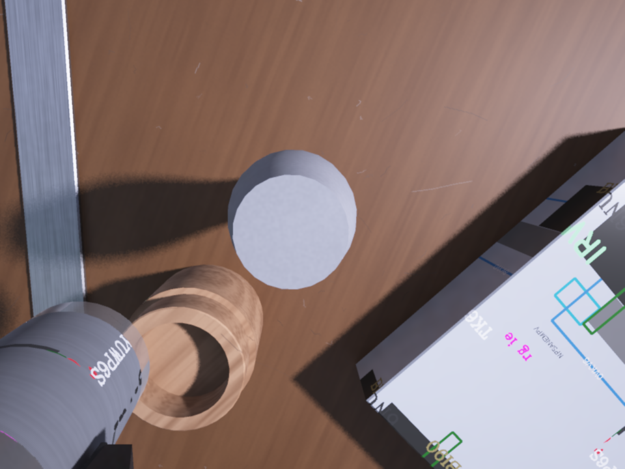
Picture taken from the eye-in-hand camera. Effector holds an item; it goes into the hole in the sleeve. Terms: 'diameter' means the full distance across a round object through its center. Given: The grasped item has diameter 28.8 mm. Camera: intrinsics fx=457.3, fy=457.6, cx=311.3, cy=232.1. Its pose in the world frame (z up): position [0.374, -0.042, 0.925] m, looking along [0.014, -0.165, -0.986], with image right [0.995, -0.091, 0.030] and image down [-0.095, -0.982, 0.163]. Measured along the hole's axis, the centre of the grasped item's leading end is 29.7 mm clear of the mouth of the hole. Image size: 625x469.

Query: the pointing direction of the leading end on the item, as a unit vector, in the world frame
[-0.06, 0.01, -1.00]
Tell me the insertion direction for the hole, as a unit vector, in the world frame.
[0.00, 0.00, -1.00]
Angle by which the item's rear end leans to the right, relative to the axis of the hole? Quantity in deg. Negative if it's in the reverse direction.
3
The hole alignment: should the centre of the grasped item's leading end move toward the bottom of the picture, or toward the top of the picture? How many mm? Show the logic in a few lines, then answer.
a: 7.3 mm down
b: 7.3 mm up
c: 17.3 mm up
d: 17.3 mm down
Leading end at (86, 360), hole at (178, 370)
Gap along the axis ≈ 29.7 mm
Pushed straight in, it lands at (133, 315)
Its miss has a component of 56.3 px toward the top of the picture
Scale that way ≈ 3.26 px/mm
Offset = 56.3 / 3.26 = 17.3 mm
Answer: d
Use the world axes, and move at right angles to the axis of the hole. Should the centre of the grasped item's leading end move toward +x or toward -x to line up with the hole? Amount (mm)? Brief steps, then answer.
Move to the right ≈ 12.1 mm, along [1.00, -0.09, 0.00]
Move toward the bottom of the picture ≈ 17.2 mm, along [-0.09, -1.00, 0.00]
x: 12.1 × 1.0 + 17.2 × -0.09 = 10.6 mm
Answer: +x, 10.6 mm
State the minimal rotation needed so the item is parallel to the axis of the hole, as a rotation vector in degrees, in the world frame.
[0, -3, 0]
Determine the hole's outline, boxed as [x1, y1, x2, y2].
[127, 322, 229, 417]
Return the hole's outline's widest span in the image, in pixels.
102 px
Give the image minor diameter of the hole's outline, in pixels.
94 px
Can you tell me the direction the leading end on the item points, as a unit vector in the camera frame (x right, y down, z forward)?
[-0.09, -0.16, 0.98]
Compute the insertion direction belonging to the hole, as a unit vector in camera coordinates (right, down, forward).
[-0.03, -0.16, 0.99]
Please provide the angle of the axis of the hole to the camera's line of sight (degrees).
29 deg
